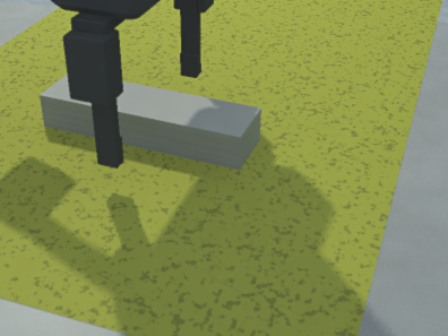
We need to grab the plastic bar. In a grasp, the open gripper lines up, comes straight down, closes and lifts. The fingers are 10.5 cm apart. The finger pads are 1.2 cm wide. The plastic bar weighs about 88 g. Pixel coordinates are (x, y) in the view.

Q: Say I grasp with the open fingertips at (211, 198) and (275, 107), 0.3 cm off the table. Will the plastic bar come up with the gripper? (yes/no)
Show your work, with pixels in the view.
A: Way in: clear.
The fingers overlap it by 1.8 cm from their tips.
Width at the pads: 3.4 cm
Once gripped, the pads press on it head-on.
Weight: about 88 g
Center of mass: (149, 117), 6.2 cm horizontally from the middle of where it's gripped
The pads can hold that.
Answer: yes
